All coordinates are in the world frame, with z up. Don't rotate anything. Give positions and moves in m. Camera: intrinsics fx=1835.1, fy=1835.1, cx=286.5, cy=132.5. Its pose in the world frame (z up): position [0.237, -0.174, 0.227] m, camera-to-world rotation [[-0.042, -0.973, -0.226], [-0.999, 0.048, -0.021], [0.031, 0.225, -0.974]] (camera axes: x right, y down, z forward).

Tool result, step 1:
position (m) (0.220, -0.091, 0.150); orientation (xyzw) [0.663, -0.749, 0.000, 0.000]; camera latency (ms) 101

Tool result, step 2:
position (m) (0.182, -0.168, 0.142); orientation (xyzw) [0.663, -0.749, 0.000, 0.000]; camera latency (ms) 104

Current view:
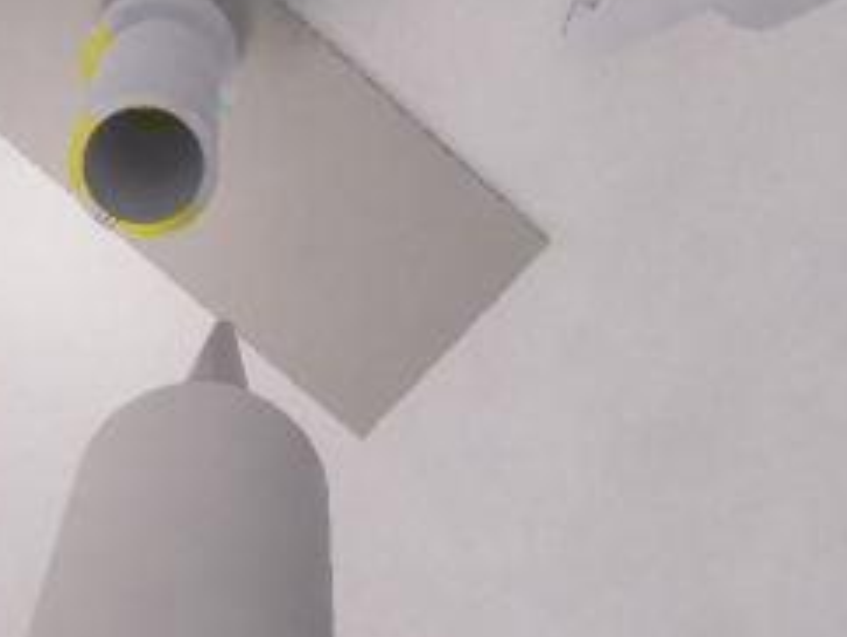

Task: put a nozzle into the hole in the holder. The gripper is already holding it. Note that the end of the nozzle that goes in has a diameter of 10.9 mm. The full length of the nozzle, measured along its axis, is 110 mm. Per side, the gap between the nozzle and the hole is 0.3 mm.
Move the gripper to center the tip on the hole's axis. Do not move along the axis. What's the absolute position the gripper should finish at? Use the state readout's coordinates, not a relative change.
(0.199, -0.161, 0.142)
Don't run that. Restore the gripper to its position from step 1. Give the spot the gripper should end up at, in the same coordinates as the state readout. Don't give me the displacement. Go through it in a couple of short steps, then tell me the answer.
Now at (0.182, -0.168, 0.142)
Move by (0.038, 0.077, 0.008)
x: 0.182 + 0.038 = 0.220
y: -0.168 + 0.077 = -0.091
z: 0.142 + 0.008 = 0.150
So: (0.220, -0.091, 0.150)
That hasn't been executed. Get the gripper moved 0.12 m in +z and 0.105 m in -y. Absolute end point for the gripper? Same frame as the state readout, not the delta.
(0.182, -0.273, 0.262)
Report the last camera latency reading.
104 ms
